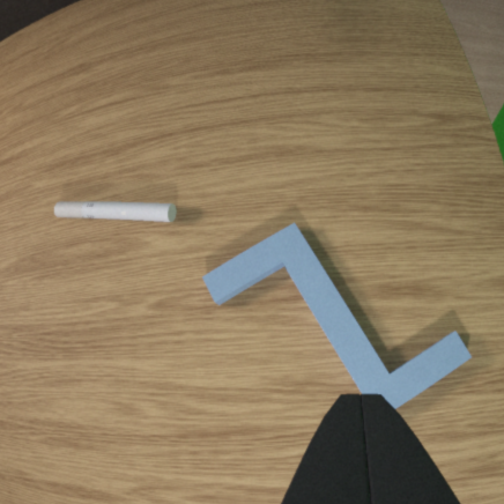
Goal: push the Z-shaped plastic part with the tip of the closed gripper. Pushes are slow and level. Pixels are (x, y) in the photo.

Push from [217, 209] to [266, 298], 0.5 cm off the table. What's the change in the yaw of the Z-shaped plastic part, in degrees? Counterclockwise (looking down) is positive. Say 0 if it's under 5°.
11
